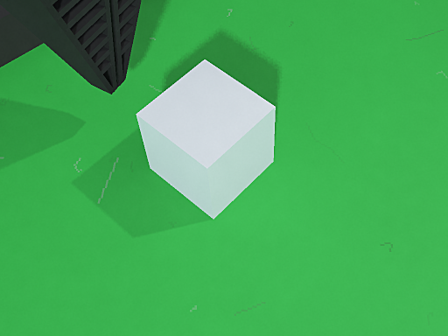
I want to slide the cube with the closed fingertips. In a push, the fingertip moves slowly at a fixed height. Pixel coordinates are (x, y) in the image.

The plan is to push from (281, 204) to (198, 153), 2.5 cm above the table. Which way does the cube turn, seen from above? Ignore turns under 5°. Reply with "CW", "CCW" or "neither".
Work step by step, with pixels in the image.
In the image, it goes mostly left.
The center of mass is at (209, 139). Projected to the push's height, it's at (207, 126).
The push's line passes below the center of mass.
Pushing left, below the center of mass, turns it clockwise.
Answer: CW
